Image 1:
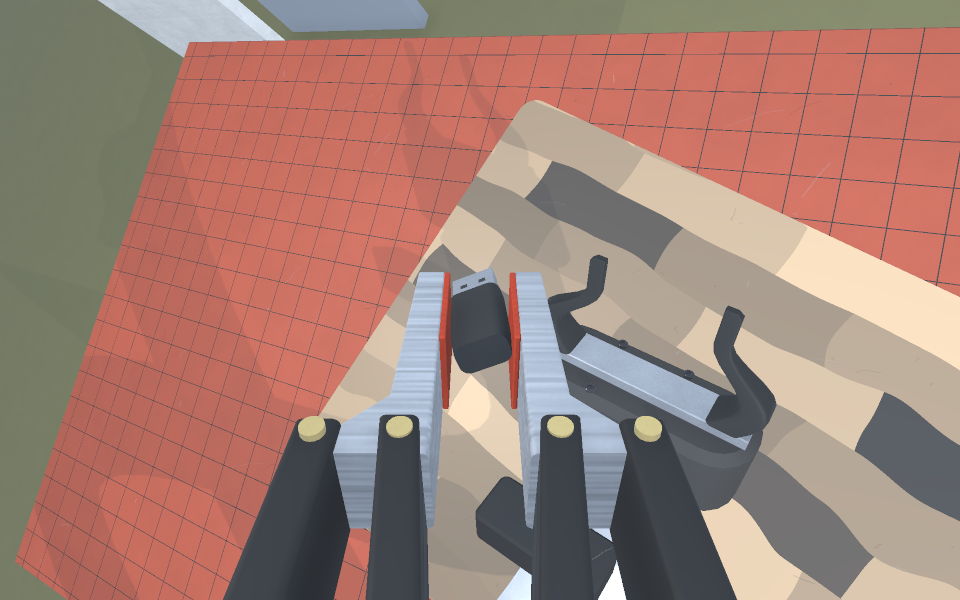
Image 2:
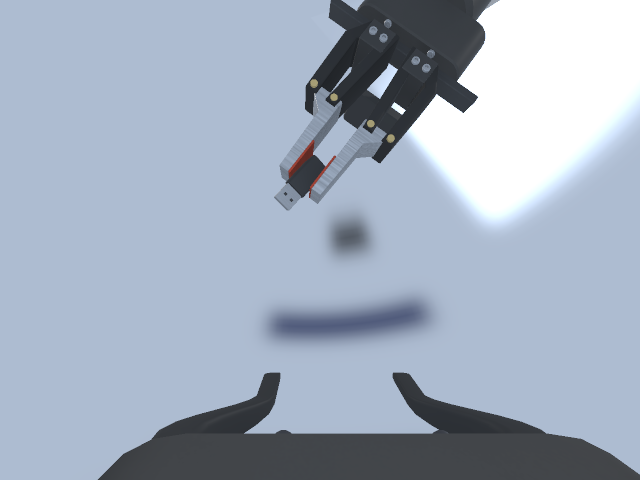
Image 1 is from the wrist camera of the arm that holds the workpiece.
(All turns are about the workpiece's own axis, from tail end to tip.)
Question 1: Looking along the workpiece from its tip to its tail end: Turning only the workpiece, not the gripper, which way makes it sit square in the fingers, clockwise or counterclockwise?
Counterclockwise
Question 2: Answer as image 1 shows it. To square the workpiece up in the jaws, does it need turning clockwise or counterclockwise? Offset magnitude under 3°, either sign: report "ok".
Clockwise
